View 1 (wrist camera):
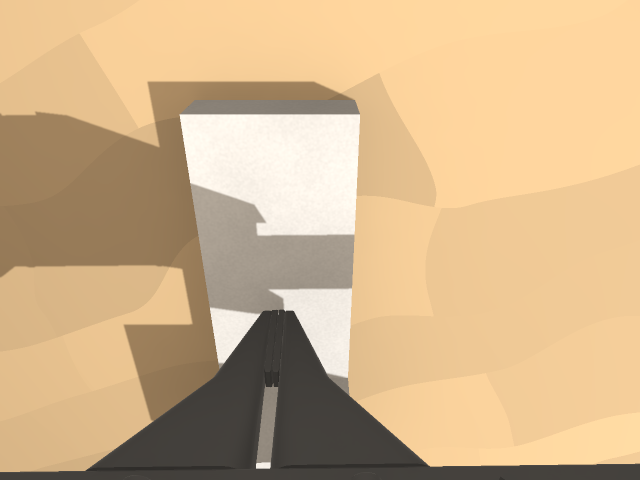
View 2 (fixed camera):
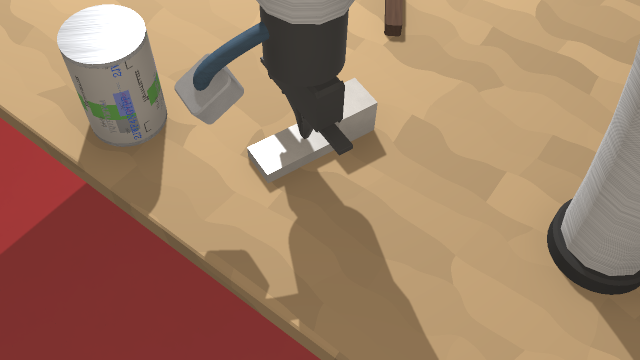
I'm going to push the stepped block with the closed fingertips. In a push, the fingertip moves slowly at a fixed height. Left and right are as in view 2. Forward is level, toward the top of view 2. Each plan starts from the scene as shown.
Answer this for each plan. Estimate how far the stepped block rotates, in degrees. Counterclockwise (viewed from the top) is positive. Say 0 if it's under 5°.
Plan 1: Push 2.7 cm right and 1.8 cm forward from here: 0
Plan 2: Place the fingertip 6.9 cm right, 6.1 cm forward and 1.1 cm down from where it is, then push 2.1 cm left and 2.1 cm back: 0
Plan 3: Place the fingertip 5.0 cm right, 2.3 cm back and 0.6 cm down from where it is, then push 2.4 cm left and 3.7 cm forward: 15
